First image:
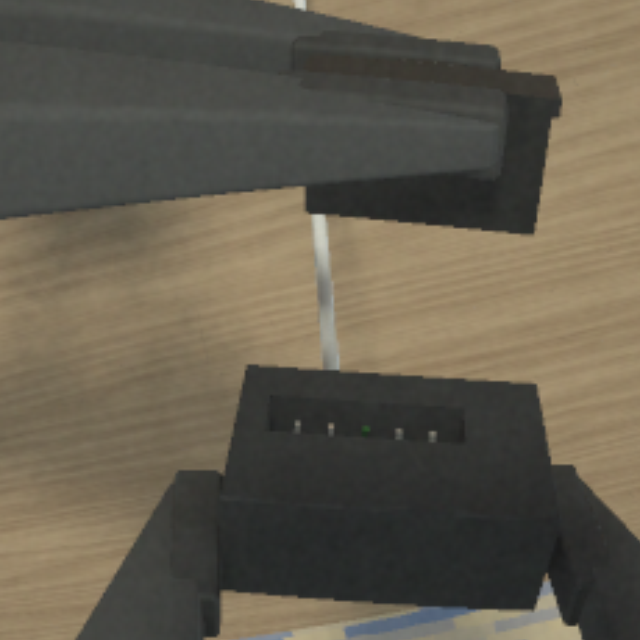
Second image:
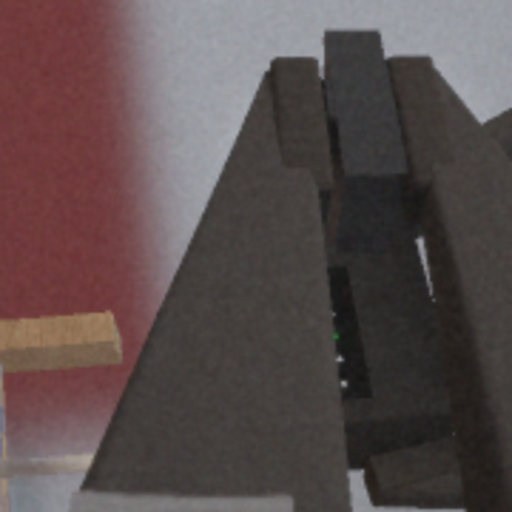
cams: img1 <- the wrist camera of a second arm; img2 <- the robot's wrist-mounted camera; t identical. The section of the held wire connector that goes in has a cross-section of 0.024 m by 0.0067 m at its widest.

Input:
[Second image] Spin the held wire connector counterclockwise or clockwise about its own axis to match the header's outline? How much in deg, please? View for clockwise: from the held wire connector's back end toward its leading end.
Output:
counterclockwise, 4°
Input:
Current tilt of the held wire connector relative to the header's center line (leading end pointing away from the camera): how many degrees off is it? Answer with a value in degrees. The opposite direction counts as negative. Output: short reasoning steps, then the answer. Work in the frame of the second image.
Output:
Leading end at (351, 183)
10 mm back along its center line: (359, 128)
If it were straight, that would be at (359, 128)
The difference has a component of 0.0 px away from the camera
At about 5.64 px/mm, that's 0.0 / 5.64 = 0.0 mm
Its back end leans asin(0.0 / 10) = 0° that way
Answer: 0
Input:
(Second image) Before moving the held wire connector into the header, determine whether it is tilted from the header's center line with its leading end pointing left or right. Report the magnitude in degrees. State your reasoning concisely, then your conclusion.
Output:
Leading end at (351, 183)
10 mm back along its center line: (359, 128)
If it were straight, that would be at (359, 128)
The difference has a component of 0.0 px left
At about 8.14 px/mm, that's 0.0 / 8.14 = 0.0 mm
Its back end leans asin(0.0 / 10) = 0° that way
Answer: 0°
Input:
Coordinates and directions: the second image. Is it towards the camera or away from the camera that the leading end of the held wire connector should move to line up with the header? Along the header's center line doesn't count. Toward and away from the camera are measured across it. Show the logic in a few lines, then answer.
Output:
The second image: leading end at (351, 183), header at (336, 330)
The first image: leading end at (420, 210), header at (366, 419)
Let g be the gap along the axis, d the offset away from the second image's camera, and s the offset to the right in the second image
s ≈ -1.3 mm
In the second image it looks 19.2 mm out along the axis: 0.57 g + 0.82 d + 0.01 s = 19.2
In the first image it looks 22.4 mm out along the axis: 0.77 g - 0.16 d - 0.61 s = 22.4
Solving: g = 28.8 mm, d = 3.4 mm
Answer: towards
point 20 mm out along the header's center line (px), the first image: (378, 278)
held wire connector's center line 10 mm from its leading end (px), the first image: (428, 123)
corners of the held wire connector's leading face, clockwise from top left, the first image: (312, 186), (529, 208), (533, 237), (304, 214)
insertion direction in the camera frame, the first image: [0.01, 0.83, 0.55]
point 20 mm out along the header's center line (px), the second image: (350, 247)
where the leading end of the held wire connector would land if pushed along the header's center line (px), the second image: (331, 309)
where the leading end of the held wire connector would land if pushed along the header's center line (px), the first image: (397, 420)
